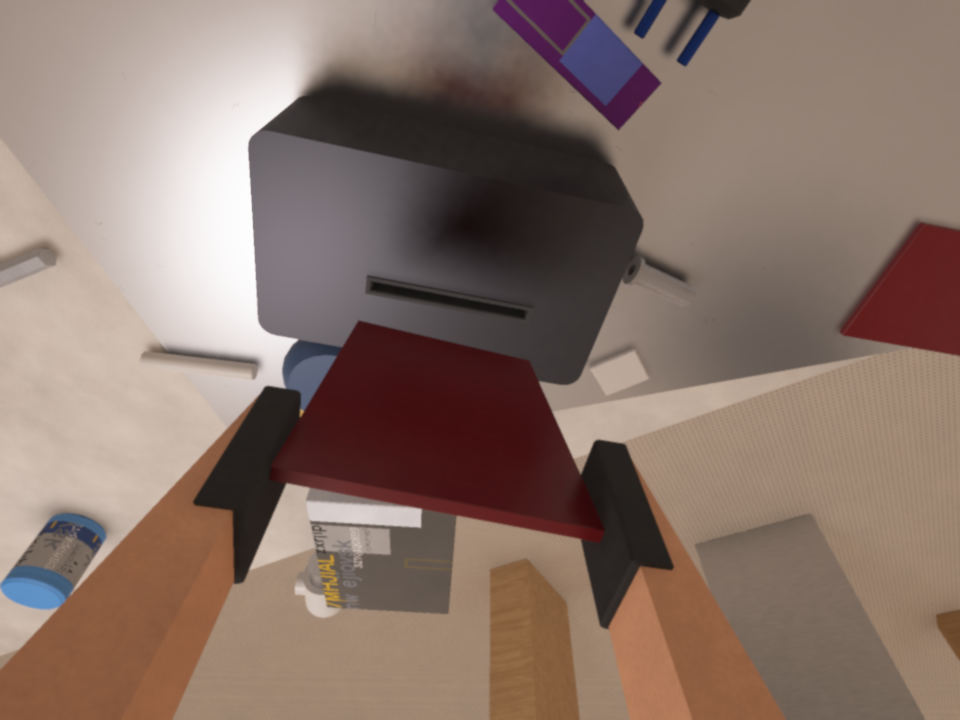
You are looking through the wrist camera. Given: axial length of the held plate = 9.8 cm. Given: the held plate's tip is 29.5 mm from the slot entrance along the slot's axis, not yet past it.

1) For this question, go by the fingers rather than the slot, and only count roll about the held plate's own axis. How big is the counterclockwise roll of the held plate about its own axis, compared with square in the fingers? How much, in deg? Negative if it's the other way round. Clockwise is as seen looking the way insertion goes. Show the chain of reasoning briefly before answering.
Across its tip, its midline runs from [357, 324] to [528, 364]
Square in the fingers, that would run from [356, 329] to [529, 359]
So it's rolled about 3° clockwise
Answer: -3
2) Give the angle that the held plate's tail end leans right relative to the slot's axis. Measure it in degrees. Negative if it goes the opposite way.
2
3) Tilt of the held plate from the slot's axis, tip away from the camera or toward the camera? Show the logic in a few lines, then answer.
Tip at [444, 344]
50 mm back along its center line: [444, 401]
If it were straight, that would be at [432, 451]
The difference has a component of 43.6 px toward the camera
At about 2.6 px/mm, that's 43.6 / 2.6 = 16.8 mm
Its tail end leans asin(16.8 / 50) = 20° that way, so its tip points away from the camera
Answer: Away
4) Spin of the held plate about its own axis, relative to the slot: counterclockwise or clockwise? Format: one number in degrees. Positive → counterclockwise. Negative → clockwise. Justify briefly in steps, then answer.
Across its tip, its midline runs from [357, 324] to [528, 364]
Matched to the slot, that would run from [356, 329] to [529, 359]
So it's rolled about 4° clockwise
Answer: -4
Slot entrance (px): [449, 300]
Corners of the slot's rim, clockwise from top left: [371, 281], [527, 311], [525, 319], [370, 290]
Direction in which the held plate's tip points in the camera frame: [-0.06, -0.33, 0.94]
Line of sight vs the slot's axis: 32°
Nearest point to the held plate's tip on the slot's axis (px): [444, 345]
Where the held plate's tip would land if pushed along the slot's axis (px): [450, 300]
